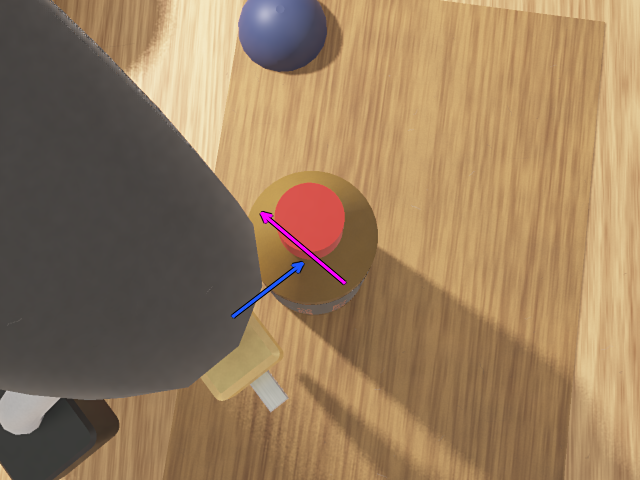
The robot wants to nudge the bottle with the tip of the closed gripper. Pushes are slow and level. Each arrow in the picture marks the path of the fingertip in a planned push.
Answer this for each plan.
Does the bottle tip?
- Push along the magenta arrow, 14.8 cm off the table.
Yes.
